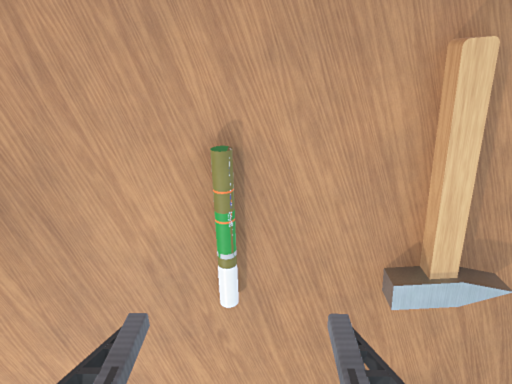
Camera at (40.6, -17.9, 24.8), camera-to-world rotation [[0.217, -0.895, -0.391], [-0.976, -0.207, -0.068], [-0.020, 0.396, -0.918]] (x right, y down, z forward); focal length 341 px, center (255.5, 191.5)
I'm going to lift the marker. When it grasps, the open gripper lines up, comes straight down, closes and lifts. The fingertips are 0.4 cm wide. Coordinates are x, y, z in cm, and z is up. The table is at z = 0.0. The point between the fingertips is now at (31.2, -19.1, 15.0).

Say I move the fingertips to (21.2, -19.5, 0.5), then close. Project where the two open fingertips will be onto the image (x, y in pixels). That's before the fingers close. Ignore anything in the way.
(193, 284) and (269, 285)

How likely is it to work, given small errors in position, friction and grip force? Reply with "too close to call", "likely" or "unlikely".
likely

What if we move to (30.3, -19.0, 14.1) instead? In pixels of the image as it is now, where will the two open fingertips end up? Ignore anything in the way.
(152, 320) and (315, 320)
